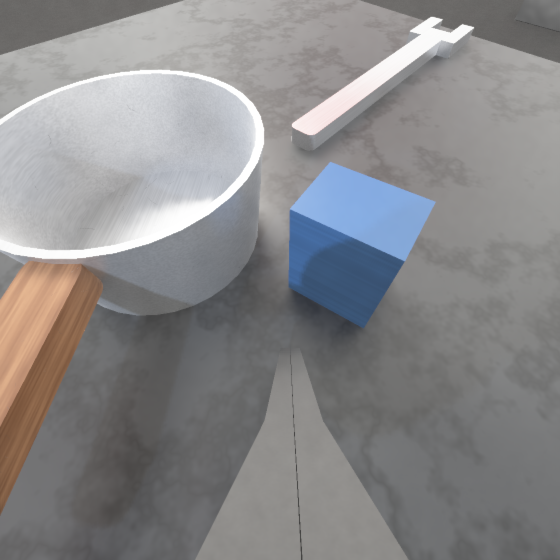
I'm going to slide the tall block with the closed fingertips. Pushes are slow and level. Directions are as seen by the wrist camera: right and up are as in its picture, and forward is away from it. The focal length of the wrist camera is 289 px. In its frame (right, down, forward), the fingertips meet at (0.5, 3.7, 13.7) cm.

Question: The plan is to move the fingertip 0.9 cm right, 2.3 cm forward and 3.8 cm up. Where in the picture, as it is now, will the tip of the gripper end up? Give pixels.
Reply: (304, 277)

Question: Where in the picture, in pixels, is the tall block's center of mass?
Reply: (348, 252)

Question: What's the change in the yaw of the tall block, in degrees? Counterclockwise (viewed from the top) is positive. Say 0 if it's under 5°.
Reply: -20
